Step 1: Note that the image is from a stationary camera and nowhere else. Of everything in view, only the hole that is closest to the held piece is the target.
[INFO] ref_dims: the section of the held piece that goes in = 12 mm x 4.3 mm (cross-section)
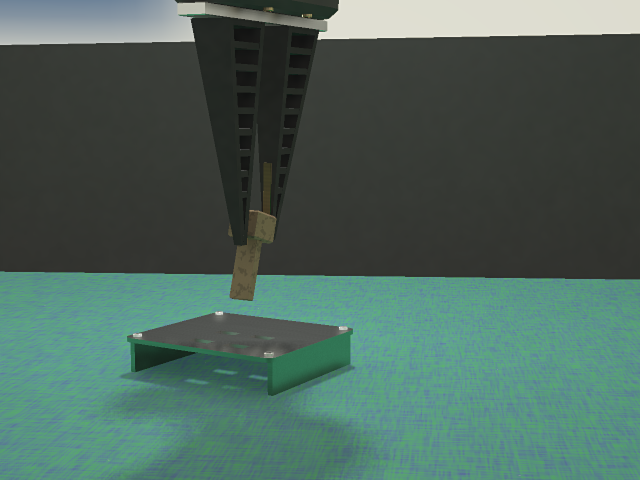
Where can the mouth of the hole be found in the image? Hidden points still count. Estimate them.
[235, 345]
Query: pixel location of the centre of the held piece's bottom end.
[240, 299]
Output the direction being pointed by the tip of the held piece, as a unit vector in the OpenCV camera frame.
[-0.14, 0.98, -0.13]
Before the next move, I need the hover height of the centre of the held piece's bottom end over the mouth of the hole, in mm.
25.4 mm
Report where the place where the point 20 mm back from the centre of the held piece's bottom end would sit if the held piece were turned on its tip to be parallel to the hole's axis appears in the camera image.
[240, 261]
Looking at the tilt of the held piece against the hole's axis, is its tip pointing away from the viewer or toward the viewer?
Toward
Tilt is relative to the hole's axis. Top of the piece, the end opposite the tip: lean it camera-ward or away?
Camera-ward
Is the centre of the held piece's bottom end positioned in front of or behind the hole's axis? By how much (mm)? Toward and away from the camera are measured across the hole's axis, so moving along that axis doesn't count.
Hard to tell from this view: somewhere between 12.0 mm in front and 2.0 mm in front. A closer look or another angle would help.
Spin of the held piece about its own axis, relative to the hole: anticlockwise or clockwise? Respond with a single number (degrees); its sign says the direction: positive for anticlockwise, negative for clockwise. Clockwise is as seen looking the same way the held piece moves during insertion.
0.0
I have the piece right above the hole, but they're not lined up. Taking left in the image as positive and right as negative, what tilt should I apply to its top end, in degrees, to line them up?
9.8°
